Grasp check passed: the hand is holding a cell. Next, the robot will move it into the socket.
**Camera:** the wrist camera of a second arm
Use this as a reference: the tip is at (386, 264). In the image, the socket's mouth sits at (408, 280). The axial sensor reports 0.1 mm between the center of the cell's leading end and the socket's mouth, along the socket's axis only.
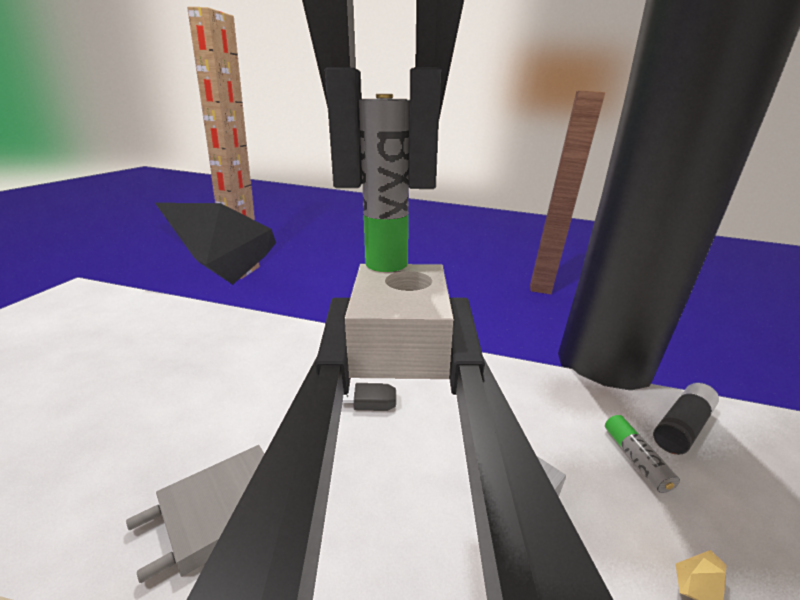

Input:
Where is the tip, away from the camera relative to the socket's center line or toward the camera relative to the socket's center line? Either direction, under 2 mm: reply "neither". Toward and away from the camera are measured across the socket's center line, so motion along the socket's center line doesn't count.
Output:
Away

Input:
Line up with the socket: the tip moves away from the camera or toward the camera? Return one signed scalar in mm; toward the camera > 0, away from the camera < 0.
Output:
12.7

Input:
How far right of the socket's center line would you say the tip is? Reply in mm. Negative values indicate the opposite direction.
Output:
-7.1

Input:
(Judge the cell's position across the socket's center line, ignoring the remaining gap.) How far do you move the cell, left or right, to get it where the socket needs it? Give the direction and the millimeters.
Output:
7.1 mm right

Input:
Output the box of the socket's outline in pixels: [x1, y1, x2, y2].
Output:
[385, 271, 432, 290]

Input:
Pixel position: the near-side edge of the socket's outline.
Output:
(409, 290)

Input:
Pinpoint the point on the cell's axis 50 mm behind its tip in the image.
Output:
(384, 98)

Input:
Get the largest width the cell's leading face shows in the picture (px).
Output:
42 px

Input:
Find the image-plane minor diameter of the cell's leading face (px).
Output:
16 px

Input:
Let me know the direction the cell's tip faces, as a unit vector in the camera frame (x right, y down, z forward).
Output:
[0.00, 0.89, 0.46]

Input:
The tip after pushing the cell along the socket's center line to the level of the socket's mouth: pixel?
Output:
(386, 265)

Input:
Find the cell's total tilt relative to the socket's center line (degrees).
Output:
0.0 degrees
